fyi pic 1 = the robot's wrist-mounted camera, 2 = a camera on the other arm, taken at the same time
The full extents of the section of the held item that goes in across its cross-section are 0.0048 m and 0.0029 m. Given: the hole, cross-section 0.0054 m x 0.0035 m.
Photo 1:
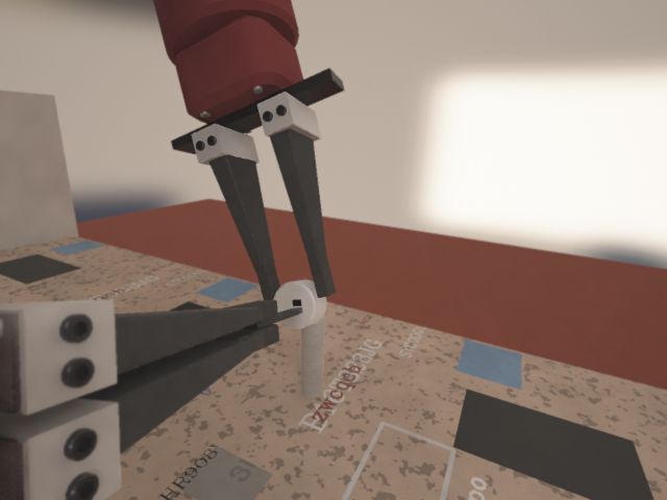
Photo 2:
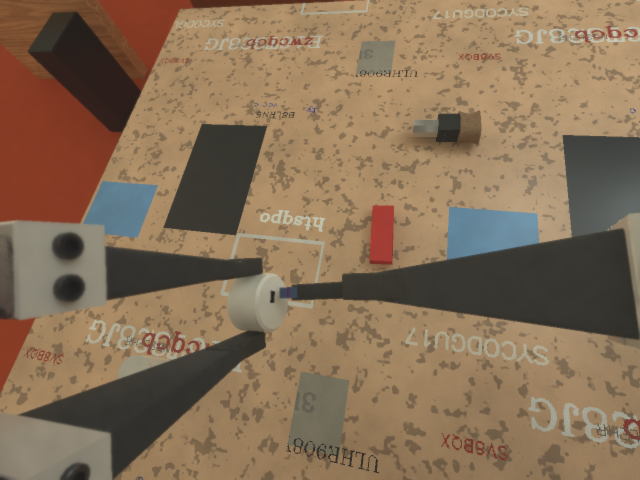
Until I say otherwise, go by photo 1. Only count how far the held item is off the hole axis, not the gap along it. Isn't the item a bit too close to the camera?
Yes
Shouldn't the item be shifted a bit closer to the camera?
No
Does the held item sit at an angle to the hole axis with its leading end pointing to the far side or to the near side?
Far side
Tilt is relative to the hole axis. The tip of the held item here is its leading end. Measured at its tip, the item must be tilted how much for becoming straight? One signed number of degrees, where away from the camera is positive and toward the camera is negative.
-2°
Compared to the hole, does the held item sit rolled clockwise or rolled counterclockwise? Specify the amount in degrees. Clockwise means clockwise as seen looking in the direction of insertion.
0 deg
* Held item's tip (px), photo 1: (298, 310)
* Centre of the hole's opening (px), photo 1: (296, 302)
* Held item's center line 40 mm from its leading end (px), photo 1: (260, 323)
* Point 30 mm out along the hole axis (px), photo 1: (267, 310)
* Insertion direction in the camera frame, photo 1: [0.36, 0.01, 0.93]
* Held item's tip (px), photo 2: (280, 293)
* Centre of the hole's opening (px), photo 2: (272, 296)
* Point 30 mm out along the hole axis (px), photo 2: (333, 296)
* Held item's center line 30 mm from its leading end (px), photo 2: (341, 290)
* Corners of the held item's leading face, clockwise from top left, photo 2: (279, 287), (282, 287), (282, 298), (279, 298)
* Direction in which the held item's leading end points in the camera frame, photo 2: [-0.89, 0.11, 0.43]
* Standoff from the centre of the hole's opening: 0.0020 m
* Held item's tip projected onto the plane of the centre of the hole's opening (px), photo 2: (277, 293)
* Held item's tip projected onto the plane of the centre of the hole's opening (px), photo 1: (300, 309)
